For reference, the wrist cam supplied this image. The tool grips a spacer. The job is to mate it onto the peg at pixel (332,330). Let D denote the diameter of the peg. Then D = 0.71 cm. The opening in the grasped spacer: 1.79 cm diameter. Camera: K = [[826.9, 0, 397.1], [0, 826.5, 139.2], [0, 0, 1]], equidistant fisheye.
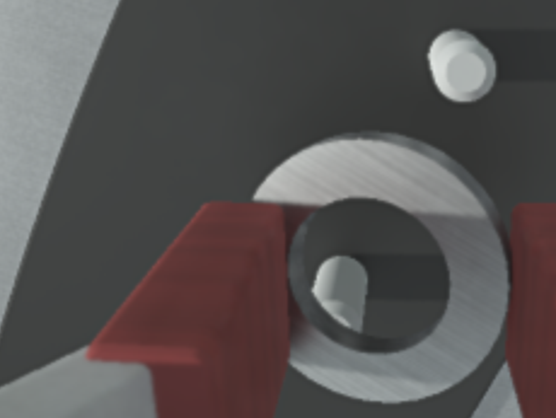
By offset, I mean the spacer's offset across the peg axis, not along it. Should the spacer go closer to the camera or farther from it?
Farther
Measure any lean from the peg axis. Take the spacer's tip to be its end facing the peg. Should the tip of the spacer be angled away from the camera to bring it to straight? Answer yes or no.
yes
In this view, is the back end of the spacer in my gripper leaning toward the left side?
Yes
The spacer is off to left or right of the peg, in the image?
Right
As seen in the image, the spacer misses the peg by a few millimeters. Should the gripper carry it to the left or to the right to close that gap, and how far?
To the left, 4.2 mm
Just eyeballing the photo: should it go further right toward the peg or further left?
It should go further left.
